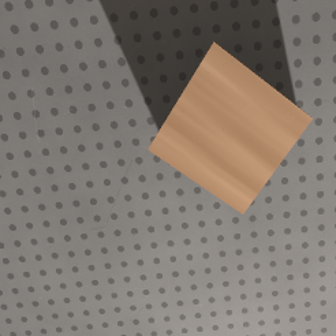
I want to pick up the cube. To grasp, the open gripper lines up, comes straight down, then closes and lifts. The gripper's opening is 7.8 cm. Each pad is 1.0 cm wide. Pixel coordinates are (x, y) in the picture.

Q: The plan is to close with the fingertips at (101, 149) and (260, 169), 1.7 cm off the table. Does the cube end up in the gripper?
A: No.
